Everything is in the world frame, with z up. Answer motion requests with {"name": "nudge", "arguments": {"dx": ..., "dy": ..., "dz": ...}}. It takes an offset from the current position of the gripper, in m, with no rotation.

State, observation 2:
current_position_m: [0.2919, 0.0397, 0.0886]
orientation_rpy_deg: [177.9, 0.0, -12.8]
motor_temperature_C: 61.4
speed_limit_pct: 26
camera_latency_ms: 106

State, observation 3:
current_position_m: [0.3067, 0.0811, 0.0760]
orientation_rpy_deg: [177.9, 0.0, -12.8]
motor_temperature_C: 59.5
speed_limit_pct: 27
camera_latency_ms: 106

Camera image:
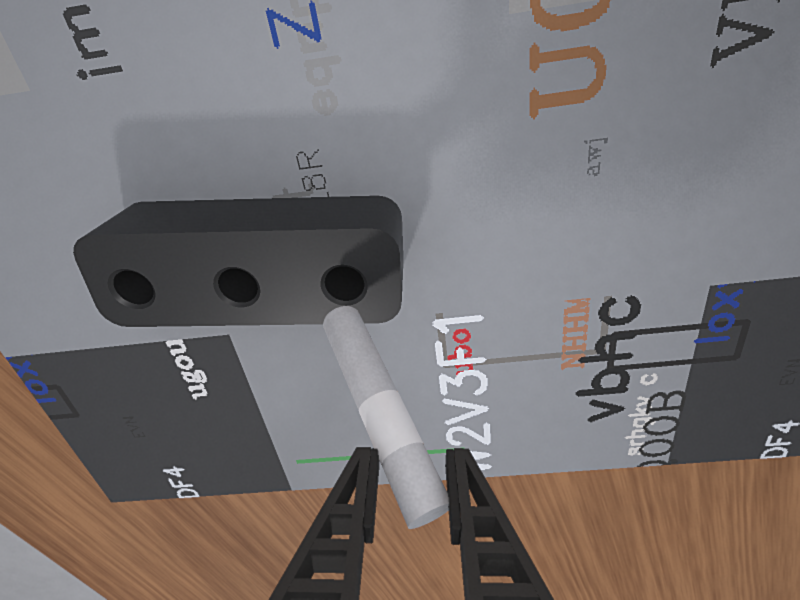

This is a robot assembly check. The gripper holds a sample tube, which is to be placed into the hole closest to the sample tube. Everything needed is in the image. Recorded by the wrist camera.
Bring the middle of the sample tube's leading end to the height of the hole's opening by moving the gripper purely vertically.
{"name": "nudge", "arguments": {"dx": 0.0000, "dy": 0.0000, "dz": -0.0101}}
